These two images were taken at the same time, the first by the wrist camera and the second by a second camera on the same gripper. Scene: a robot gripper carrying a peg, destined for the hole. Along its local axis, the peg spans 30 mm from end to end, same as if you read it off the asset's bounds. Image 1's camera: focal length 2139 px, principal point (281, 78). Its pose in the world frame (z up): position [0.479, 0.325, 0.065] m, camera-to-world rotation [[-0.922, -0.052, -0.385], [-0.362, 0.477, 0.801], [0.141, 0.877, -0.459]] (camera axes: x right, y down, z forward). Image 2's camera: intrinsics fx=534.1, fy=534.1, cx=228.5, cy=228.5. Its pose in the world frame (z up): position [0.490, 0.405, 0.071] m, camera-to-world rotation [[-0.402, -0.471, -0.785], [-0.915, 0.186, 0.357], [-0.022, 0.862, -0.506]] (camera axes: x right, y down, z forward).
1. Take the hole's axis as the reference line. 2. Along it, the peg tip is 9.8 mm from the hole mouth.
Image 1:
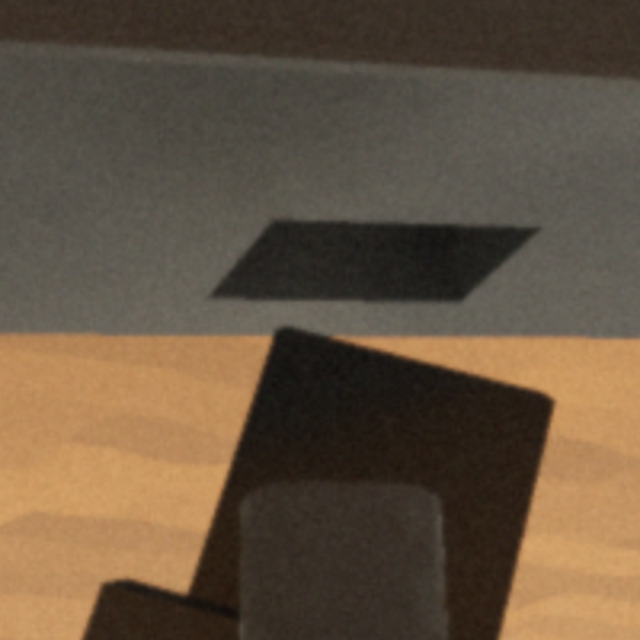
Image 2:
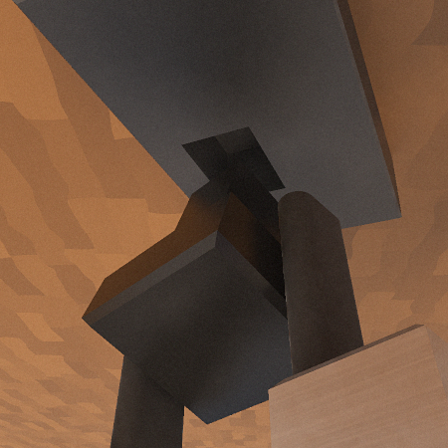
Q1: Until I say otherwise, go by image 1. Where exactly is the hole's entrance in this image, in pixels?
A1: (372, 263)
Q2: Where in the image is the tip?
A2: (411, 396)
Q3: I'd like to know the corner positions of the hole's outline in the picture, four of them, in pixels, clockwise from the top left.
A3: (273, 219), (542, 227), (460, 302), (205, 299)
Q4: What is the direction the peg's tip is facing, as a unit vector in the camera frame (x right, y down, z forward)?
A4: [0.28, -0.76, 0.59]
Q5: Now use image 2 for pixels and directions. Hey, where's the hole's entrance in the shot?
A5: (236, 167)
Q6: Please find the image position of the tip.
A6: (250, 211)
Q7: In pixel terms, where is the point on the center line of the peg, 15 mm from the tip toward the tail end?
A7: (233, 269)
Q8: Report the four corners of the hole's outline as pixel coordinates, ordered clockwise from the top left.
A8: (181, 145), (248, 126), (285, 188), (226, 201)
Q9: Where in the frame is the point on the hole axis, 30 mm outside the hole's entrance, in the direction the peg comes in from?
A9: (233, 334)
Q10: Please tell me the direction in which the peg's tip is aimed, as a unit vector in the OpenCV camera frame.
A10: [0.19, -0.56, 0.80]
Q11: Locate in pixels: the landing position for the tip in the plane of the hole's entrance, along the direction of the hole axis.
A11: (250, 162)
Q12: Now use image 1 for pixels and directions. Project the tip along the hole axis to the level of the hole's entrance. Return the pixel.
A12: (384, 245)
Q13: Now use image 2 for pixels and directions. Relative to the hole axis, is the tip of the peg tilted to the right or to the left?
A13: right
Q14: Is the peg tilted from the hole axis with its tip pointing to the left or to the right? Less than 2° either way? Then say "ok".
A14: right
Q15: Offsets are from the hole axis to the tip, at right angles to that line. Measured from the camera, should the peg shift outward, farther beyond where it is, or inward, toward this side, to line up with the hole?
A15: Outward
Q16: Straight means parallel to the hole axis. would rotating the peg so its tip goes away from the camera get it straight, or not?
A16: no
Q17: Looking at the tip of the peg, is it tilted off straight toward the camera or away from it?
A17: Away
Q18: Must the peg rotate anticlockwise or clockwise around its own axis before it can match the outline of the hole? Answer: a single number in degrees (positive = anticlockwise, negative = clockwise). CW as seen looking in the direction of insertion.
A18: -21
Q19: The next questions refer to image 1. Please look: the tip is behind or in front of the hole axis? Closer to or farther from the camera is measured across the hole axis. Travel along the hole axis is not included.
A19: in front
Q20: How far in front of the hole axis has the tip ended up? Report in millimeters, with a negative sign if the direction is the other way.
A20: 3
